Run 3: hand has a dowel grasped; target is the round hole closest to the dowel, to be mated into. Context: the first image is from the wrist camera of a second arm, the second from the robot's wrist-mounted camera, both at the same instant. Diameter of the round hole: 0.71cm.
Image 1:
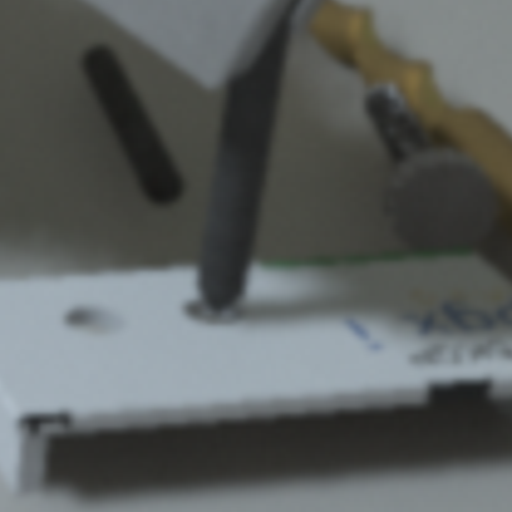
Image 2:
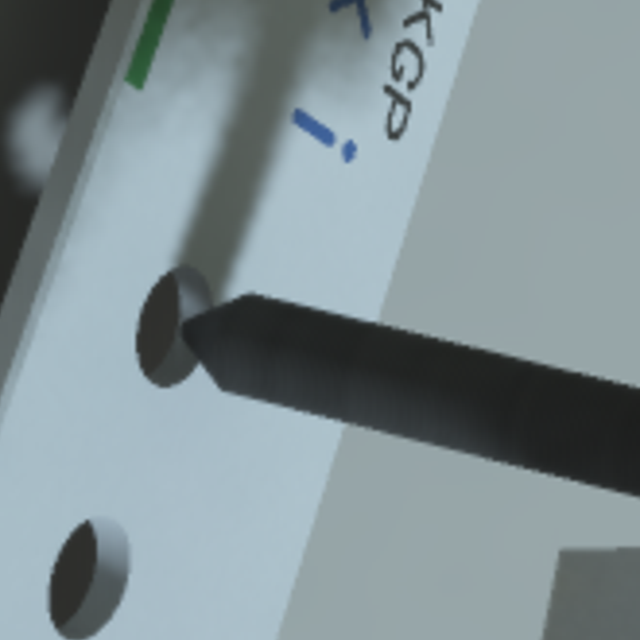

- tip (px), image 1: (216, 312)
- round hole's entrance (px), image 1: (213, 311)
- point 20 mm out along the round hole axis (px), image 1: (233, 156)
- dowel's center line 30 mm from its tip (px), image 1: (253, 88)
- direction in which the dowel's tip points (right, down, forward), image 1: [-0.01, 0.85, 0.53]
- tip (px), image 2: (185, 329)
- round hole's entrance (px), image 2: (175, 326)
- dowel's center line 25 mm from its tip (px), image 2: (580, 427)
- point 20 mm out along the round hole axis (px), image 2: (476, 383)
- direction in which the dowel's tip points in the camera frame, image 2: [-0.95, -0.20, 0.24]
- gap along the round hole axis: 0.2 mm
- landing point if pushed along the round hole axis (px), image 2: (182, 328)
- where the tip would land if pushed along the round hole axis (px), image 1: (216, 314)

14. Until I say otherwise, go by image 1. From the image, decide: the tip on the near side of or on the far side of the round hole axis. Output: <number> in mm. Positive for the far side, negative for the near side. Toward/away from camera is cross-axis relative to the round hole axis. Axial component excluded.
-0.6

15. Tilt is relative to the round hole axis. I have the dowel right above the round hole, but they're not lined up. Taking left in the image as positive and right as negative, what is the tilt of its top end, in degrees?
-1.5°

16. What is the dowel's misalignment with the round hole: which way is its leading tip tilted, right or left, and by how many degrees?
Left, 1.5 degrees

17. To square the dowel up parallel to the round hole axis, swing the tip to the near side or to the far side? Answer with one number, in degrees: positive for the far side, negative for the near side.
-7.2

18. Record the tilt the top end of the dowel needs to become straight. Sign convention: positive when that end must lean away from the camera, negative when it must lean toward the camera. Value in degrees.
7.2°

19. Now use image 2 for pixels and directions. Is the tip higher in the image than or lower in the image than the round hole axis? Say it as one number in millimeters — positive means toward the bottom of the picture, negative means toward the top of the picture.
0.0
